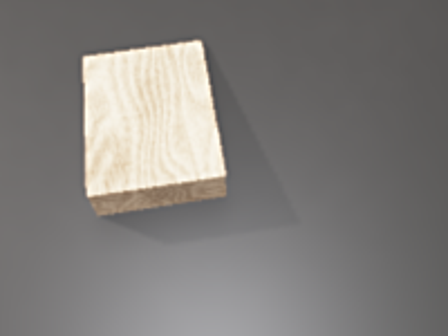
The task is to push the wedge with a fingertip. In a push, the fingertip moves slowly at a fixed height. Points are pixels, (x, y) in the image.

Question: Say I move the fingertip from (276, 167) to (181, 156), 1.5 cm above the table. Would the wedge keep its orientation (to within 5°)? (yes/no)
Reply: no
